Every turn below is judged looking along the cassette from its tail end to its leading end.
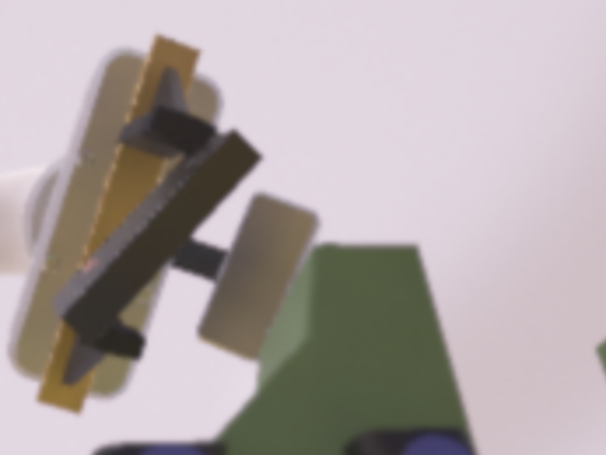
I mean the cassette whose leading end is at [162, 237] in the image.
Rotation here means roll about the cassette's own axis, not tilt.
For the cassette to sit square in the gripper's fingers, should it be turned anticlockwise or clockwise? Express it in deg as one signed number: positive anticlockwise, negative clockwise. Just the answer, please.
-25

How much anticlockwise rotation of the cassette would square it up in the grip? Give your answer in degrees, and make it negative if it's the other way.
-25
